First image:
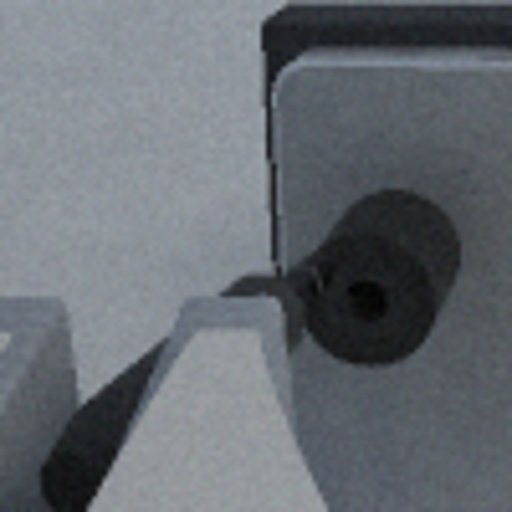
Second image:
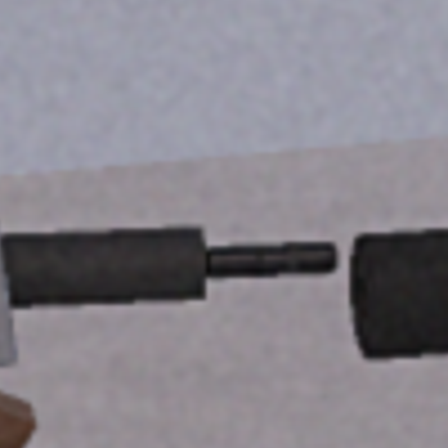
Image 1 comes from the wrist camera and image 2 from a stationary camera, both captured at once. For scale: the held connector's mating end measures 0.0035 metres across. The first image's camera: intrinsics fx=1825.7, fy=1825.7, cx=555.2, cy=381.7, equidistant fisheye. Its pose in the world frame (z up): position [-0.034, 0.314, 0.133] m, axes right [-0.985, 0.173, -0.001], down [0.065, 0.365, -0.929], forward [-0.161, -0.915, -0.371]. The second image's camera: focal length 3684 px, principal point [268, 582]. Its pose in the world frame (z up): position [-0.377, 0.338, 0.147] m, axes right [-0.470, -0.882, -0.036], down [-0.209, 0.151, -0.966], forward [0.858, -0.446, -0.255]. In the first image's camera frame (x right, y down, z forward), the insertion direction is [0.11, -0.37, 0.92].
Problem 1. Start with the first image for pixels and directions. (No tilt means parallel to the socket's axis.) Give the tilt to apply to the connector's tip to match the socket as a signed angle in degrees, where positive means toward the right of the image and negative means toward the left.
-7°
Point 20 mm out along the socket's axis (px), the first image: [317, 379]
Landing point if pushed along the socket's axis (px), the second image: [354, 256]
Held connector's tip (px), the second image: [336, 257]

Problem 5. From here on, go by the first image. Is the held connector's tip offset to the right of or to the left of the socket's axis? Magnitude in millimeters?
Left, 3.9 mm

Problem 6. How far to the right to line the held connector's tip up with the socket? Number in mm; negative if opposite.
3.9

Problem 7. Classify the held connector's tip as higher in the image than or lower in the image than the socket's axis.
Higher

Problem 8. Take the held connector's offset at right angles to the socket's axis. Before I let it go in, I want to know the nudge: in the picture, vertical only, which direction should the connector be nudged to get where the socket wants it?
Down
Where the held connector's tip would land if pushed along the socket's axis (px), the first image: [324, 261]
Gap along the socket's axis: 1.9 mm
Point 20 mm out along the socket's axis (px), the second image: [175, 311]
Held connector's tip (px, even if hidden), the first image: [319, 267]
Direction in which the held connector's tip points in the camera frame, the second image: [1.00, -0.05, 0.08]
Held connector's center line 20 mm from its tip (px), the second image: [147, 265]
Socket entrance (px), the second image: [363, 297]
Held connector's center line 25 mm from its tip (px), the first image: [213, 360]

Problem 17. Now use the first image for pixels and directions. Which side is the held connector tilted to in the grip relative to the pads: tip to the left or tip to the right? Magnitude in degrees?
Right, 13 deg
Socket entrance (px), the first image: [366, 301]

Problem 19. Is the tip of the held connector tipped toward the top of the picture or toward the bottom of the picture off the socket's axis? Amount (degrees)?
0 deg

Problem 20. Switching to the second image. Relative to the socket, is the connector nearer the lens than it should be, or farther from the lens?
Farther

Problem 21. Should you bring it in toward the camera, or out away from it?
In toward the camera
